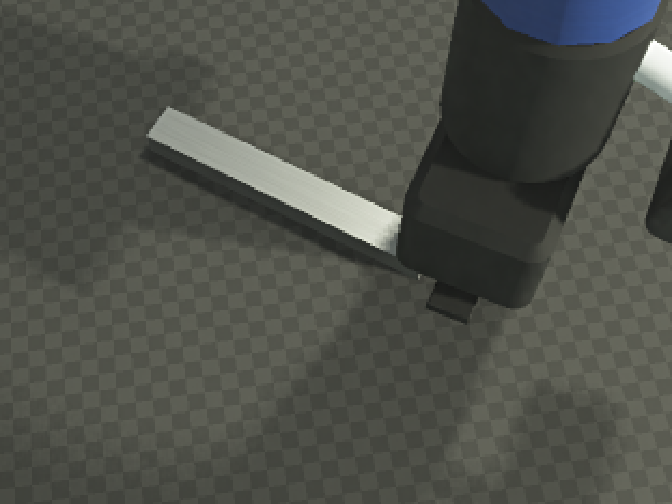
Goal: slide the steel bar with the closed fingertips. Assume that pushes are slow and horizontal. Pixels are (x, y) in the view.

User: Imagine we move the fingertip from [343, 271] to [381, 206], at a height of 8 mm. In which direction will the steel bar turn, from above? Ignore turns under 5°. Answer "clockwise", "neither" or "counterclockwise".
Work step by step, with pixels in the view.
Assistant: In the view, it goes mostly up.
The center of mass is at [289, 190].
The push's line passes right of the center of mass.
Pushing up, right of the center of mass, turns it counterclockwise.
Answer: counterclockwise
